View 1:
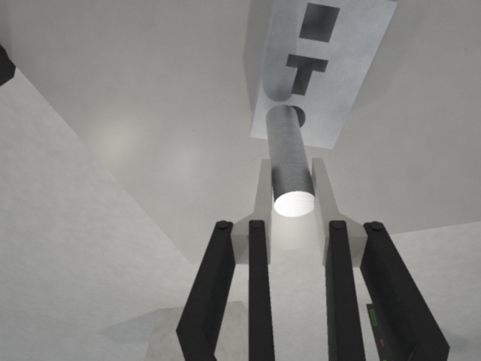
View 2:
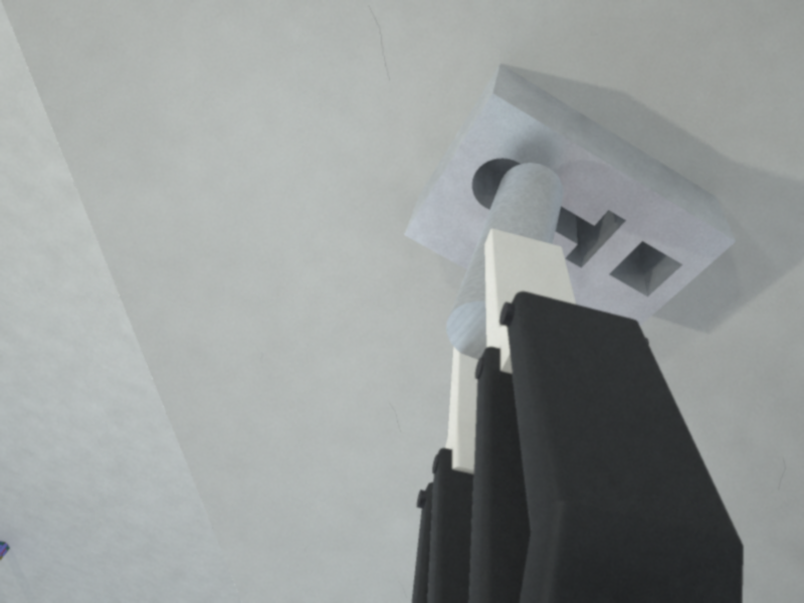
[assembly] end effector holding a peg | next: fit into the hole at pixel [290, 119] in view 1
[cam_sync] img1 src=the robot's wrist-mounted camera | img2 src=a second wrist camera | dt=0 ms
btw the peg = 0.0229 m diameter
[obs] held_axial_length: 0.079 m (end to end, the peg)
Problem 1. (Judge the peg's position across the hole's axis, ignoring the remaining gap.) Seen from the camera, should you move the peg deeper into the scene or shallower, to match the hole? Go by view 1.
Deeper

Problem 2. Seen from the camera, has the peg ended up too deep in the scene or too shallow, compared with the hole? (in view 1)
Too shallow

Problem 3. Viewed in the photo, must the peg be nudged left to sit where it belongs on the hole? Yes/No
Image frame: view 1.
No

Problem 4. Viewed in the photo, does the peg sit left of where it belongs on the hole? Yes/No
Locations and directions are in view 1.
Yes

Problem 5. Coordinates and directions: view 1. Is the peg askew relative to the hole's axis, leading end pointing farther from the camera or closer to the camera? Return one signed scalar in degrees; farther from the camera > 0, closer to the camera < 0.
-6

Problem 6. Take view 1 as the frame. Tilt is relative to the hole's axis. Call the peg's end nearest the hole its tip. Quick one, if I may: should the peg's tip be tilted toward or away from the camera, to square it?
Away

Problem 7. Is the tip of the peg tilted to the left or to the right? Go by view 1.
The tip is tilted to the left.

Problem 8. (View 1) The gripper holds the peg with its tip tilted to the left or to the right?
The tip is tilted to the left.
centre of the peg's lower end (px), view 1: [281, 118]
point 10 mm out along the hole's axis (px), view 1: [291, 126]
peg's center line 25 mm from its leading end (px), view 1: [284, 140]
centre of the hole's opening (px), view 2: [501, 185]
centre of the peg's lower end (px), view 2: [530, 192]
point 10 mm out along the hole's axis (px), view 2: [499, 198]
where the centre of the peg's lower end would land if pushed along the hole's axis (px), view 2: [531, 175]
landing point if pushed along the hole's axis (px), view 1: [280, 108]

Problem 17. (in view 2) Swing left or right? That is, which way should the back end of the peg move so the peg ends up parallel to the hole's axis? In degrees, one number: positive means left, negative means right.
-6

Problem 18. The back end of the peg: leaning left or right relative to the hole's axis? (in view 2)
left
